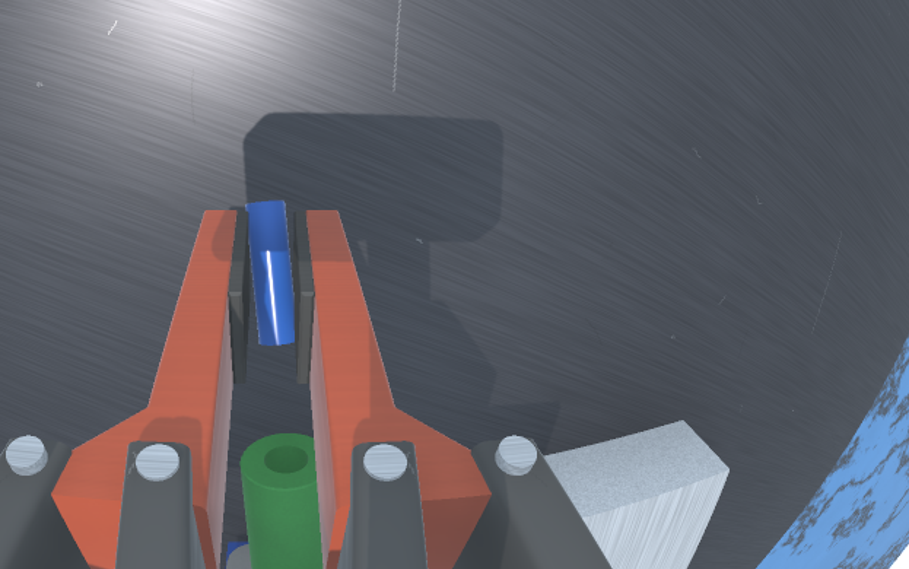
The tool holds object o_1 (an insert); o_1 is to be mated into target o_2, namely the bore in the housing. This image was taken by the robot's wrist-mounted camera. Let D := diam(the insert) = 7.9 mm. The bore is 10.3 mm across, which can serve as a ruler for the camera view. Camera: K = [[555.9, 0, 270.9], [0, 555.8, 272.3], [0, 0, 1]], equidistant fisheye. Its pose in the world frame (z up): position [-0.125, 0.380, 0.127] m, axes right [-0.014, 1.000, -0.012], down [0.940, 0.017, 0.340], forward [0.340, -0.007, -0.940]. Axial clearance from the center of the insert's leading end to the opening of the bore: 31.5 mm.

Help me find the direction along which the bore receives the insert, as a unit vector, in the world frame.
[1.00, 0.06, 0.00]
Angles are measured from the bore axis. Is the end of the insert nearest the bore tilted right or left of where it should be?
right
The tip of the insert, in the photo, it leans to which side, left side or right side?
right
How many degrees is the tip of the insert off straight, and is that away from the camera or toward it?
16.0°, toward the camera
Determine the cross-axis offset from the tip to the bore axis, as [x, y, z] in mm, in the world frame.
[0.0, 0.5, -0.9]
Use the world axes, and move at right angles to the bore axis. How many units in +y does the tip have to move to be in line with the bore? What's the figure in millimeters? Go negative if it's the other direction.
0.5
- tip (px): (278, 341)
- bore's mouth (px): (286, 459)
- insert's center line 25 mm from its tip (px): (266, 218)
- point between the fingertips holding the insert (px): (271, 253)
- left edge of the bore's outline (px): (263, 460)
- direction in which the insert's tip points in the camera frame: [0.10, 0.99, 0.07]
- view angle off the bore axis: 50.9°
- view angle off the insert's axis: 79.1°
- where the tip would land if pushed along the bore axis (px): (284, 461)
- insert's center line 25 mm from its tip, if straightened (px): (273, 221)
